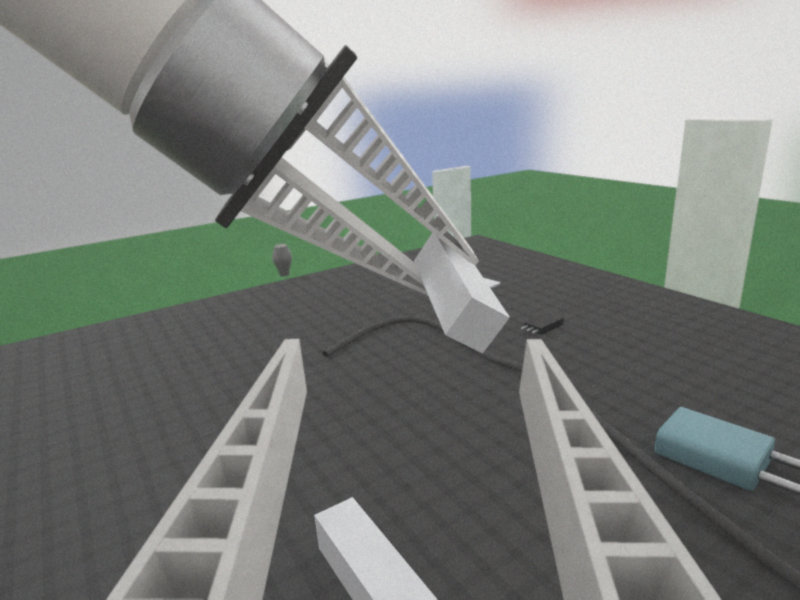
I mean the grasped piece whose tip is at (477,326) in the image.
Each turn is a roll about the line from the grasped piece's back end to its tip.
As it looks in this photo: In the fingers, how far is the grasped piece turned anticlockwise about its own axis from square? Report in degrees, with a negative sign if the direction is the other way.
9
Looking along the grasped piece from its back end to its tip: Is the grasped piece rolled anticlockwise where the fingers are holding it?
No
